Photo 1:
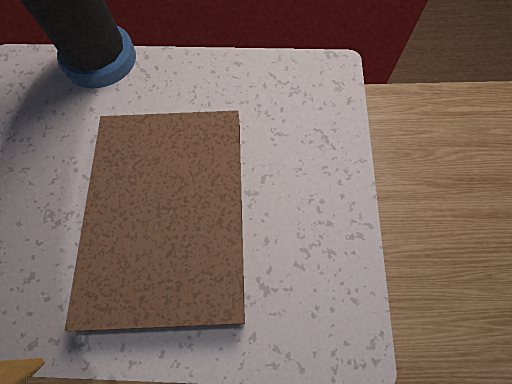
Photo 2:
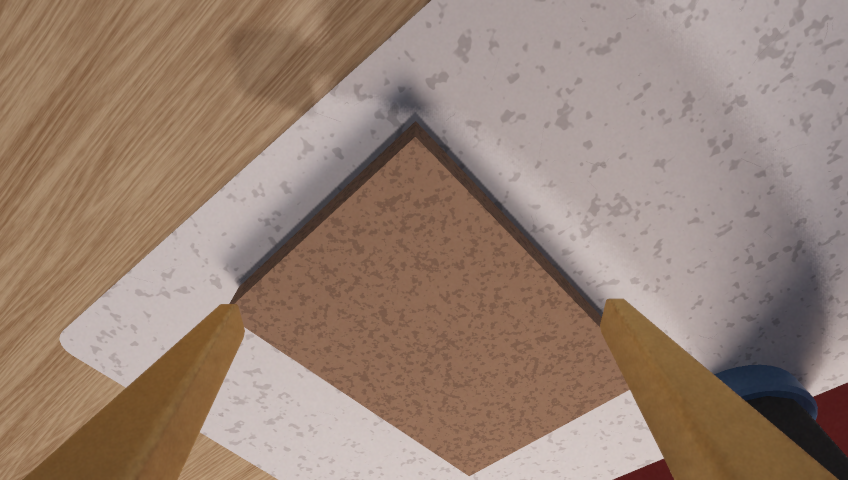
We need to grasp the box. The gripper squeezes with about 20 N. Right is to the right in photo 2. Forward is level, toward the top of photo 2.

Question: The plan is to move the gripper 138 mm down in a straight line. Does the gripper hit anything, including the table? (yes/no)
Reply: yes
